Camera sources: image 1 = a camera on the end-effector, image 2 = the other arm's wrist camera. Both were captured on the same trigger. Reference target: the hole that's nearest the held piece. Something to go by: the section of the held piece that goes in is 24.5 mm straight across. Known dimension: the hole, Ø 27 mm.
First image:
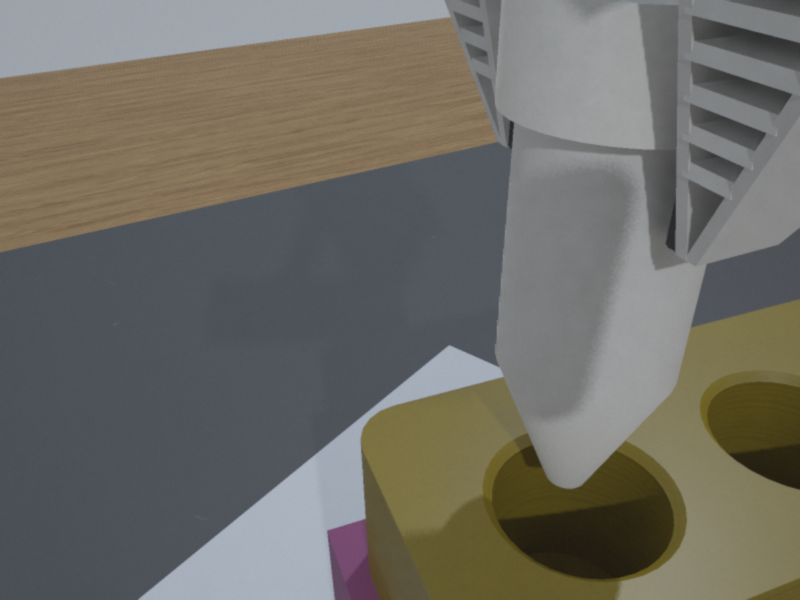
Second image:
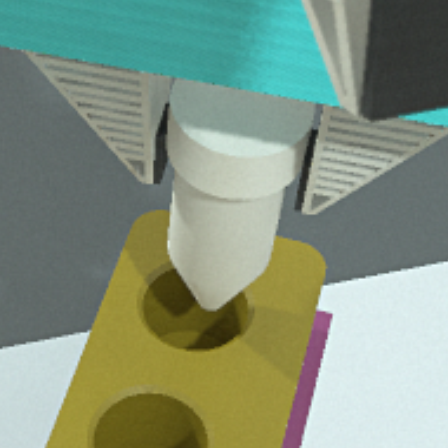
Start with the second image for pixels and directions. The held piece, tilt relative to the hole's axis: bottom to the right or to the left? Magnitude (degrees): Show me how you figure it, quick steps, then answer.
Bottom at (210, 300)
50 mm back along its center line: (232, 167)
If it were straight, that would be at (228, 161)
The difference has a component of 4.5 px to the right
At about 4.63 px/mm, that's 4.5 / 4.63 = 1.0 mm
Its upper end leans asin(1.0 / 50) = 1° that way, so its bottom points to the left
So: 1° left

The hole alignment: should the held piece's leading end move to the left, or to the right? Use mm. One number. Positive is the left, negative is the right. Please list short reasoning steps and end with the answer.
Bottom at (210, 300), hole at (195, 303)
Gap along the axis ≈ 1.5 mm
Pushed straight in, it lands at (210, 304)
Its miss has a component of 14.4 px to the right
Scale that way ≈ 3.96 px/mm
Offset = 14.4 / 3.96 = 3.6 mm
So: 3.6

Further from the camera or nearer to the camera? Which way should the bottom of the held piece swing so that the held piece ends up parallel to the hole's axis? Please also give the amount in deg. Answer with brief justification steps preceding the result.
Bottom at (210, 300)
50 mm back along its center line: (232, 167)
If it were straight, that would be at (228, 161)
The difference has a component of 5.3 px nearer to the camera
At about 3.37 px/mm, that's 5.3 / 3.37 = 1.6 mm
Its upper end leans asin(1.6 / 50) = 2° that way, so its bottom points further from the camera
So: 2° nearer
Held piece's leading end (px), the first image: (565, 473)
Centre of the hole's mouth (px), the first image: (582, 495)
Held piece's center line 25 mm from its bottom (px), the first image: (587, 338)
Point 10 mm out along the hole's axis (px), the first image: (590, 447)
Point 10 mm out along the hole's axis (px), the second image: (198, 278)
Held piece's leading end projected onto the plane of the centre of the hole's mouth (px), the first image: (564, 480)

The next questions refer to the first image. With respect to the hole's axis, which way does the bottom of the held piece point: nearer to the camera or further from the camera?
Nearer

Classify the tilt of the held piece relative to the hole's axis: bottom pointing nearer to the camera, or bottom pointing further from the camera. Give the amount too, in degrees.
2° nearer
